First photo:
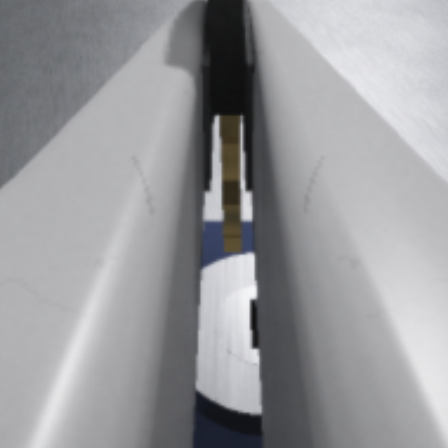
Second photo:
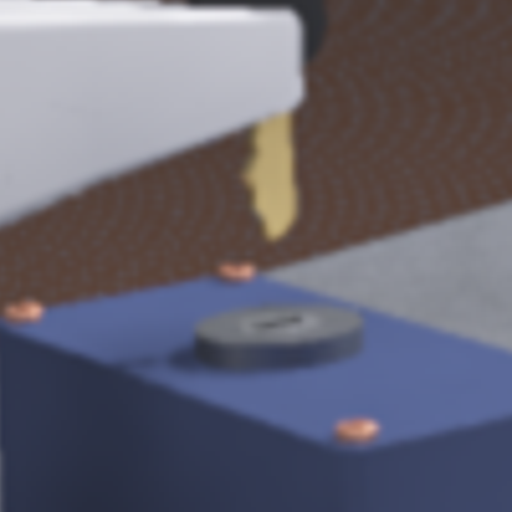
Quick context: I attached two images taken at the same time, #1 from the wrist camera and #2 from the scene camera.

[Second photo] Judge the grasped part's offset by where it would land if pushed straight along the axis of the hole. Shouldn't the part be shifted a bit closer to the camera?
Yes
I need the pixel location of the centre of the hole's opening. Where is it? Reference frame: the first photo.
[260, 322]
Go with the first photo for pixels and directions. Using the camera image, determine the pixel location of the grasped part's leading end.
[232, 245]
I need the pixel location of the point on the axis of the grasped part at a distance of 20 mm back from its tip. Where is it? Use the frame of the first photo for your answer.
[230, 139]
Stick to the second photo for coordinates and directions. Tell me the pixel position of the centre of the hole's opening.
[278, 323]
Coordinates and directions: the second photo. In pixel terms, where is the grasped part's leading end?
[271, 236]
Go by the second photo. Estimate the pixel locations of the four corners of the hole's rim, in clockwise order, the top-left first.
[250, 326], [296, 317], [306, 320], [260, 329]
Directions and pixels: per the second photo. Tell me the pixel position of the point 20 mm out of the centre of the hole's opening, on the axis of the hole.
[273, 210]
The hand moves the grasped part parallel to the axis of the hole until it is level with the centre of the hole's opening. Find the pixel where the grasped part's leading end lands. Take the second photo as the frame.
[274, 317]
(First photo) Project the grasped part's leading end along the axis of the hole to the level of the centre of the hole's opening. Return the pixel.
[233, 312]
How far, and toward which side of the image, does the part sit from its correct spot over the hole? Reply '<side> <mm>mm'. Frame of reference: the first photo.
left 4.6mm
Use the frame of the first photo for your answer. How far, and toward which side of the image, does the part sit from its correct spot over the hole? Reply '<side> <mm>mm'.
left 4.6mm
